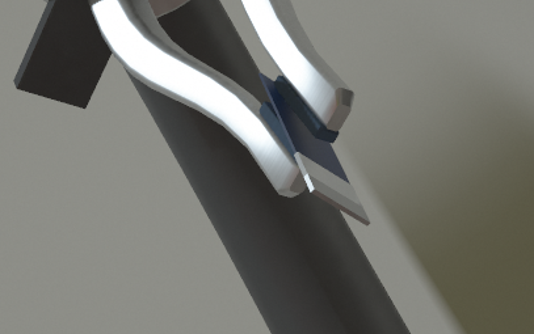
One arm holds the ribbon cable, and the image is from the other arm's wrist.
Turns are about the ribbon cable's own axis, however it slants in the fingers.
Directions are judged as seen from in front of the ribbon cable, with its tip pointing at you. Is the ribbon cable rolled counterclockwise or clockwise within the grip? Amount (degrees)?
13° clockwise
